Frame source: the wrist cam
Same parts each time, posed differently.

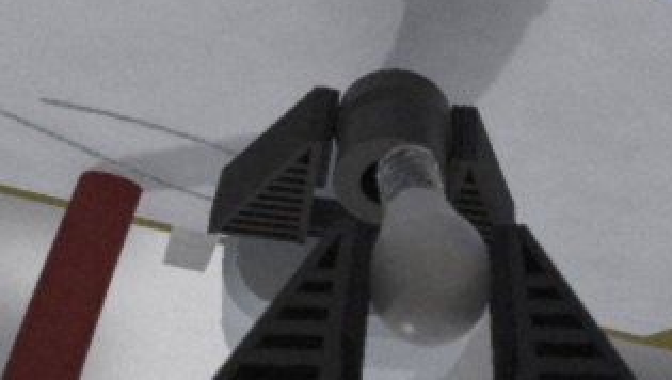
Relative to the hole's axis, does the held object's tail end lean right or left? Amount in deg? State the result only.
right, 12 degrees
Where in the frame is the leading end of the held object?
(406, 167)

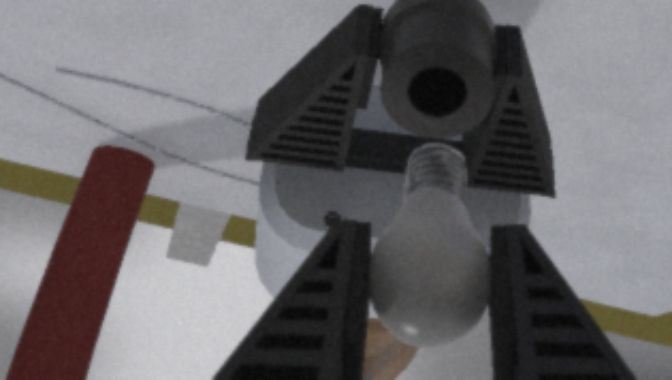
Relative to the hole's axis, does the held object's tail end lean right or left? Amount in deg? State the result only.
left, 2 degrees
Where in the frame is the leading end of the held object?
(437, 164)

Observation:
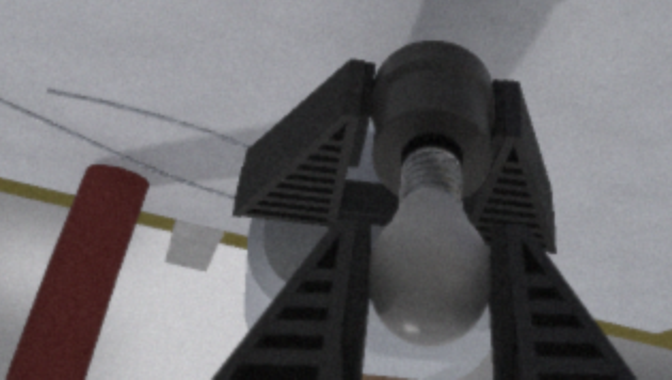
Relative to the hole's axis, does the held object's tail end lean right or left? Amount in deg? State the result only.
0 degrees
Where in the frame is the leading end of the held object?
(431, 170)

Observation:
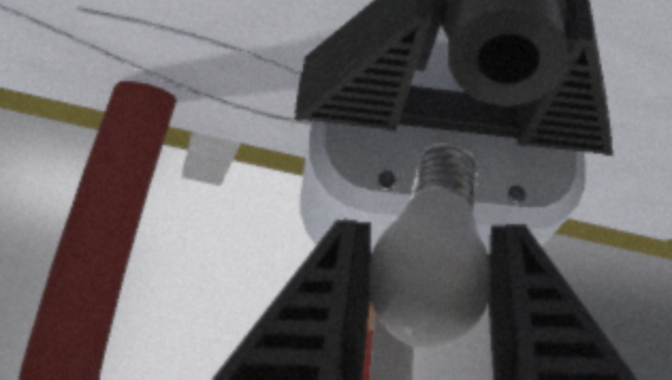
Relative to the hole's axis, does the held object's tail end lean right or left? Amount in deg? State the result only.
left, 8 degrees
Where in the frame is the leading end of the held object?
(448, 163)

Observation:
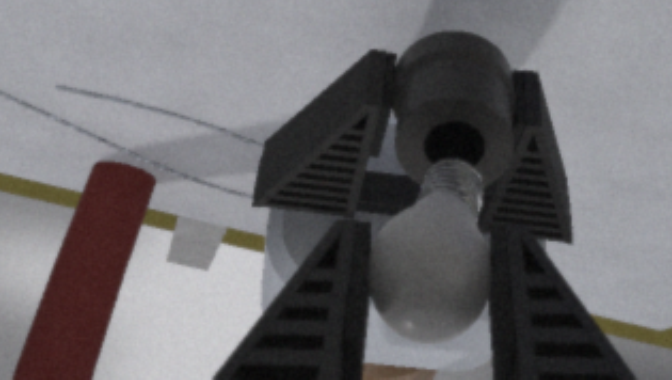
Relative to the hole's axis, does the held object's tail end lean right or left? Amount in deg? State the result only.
left, 10 degrees
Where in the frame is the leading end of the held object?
(454, 184)

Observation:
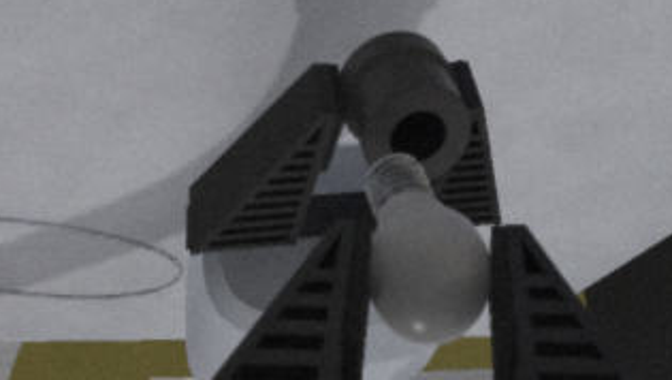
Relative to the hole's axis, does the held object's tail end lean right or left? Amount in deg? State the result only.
0 degrees
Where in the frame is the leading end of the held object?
(393, 178)

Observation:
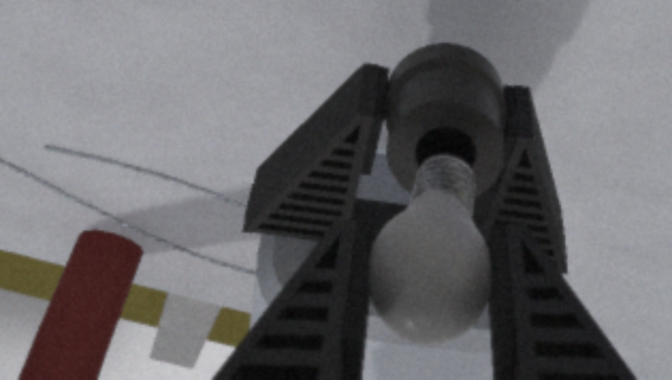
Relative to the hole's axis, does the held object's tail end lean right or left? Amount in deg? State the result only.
left, 7 degrees
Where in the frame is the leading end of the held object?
(446, 179)

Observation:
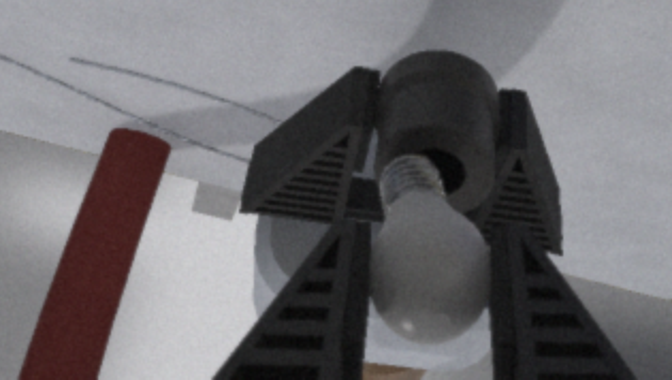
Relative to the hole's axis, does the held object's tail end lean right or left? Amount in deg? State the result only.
right, 12 degrees
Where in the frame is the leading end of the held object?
(408, 178)
